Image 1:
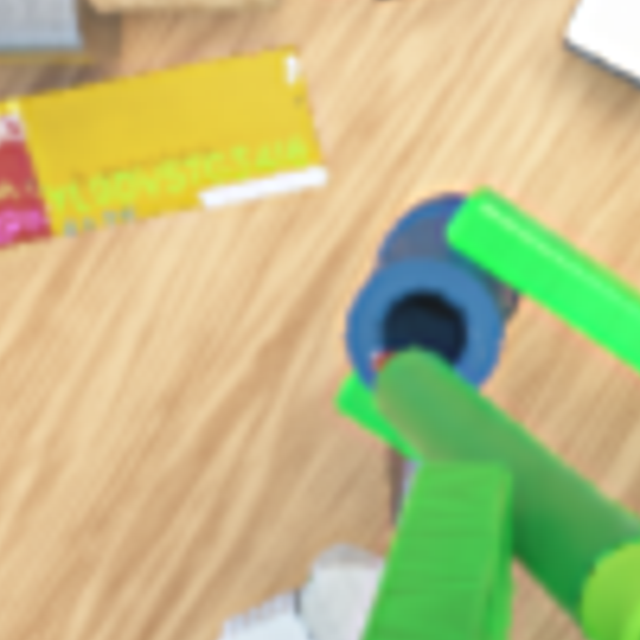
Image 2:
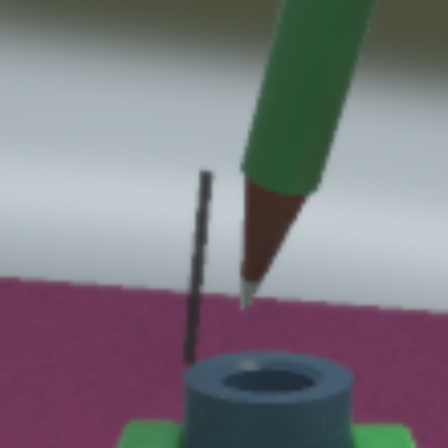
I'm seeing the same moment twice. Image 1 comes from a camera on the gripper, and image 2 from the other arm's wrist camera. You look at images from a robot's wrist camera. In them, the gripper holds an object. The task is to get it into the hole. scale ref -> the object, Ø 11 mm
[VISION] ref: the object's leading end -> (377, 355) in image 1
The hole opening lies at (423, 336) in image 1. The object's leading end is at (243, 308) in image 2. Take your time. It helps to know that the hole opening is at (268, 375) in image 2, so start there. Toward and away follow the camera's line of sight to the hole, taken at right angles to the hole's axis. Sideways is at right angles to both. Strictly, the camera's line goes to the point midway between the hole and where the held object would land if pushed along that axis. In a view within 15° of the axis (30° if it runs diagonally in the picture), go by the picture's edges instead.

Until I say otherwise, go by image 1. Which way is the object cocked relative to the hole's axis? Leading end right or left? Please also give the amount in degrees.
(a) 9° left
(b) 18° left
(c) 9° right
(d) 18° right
b
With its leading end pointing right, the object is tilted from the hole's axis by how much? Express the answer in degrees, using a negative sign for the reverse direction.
-18
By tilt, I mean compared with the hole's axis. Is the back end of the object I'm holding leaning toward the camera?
Yes.
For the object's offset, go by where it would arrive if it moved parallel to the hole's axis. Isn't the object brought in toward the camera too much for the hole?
No
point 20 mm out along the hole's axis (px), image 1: (407, 372)
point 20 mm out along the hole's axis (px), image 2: (270, 237)
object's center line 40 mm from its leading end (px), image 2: (319, 36)
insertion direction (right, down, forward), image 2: [-0.02, 0.96, 0.29]
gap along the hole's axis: 8.8 mm
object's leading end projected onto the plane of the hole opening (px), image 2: (242, 366)
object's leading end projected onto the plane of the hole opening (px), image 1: (385, 340)
